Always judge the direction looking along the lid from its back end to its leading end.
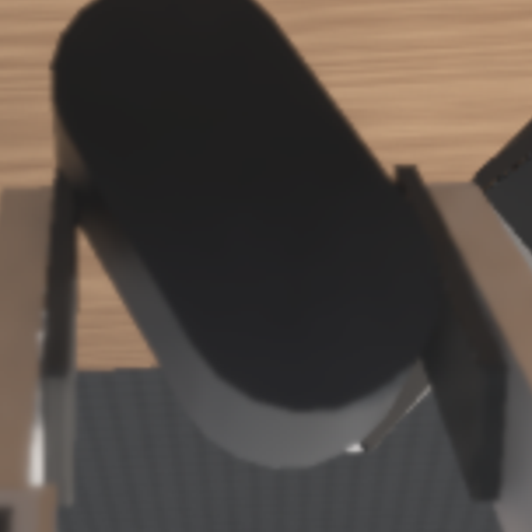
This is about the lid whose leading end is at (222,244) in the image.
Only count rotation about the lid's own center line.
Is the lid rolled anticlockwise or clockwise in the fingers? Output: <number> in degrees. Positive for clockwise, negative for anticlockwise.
-30
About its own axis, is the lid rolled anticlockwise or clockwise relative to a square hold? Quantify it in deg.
anticlockwise, 30°
